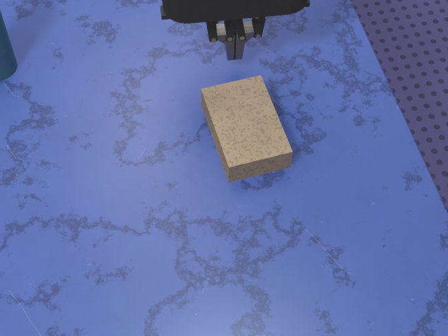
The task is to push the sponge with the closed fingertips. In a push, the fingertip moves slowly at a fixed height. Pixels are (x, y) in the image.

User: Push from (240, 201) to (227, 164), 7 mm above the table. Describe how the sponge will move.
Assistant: It slides, and turns clockwise by about 10° (seen from above).

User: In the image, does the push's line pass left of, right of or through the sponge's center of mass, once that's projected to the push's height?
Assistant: Left of it

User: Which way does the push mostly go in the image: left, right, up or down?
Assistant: up
